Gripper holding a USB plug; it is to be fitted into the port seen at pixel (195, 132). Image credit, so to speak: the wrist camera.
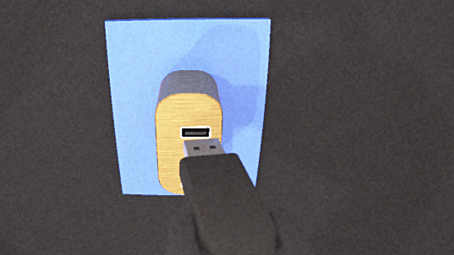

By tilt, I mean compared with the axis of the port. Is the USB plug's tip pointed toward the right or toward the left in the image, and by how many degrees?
Toward the left, 10°

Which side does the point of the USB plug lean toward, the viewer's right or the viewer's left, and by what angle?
The viewer's left, 10°

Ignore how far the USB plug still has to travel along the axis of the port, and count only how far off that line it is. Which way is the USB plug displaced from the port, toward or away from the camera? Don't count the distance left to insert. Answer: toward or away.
toward

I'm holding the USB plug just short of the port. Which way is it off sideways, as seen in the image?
Right.

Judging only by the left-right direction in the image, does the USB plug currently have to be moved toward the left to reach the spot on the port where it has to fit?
Yes
